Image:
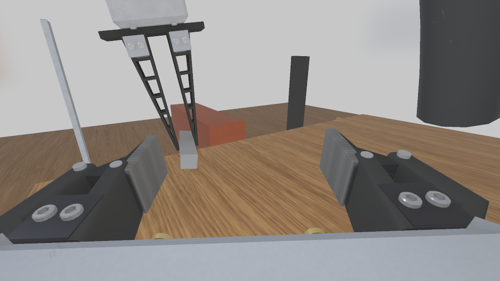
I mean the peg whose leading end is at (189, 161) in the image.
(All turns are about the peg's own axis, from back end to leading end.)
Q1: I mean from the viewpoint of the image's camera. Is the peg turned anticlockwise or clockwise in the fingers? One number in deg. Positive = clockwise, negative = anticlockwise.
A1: 17
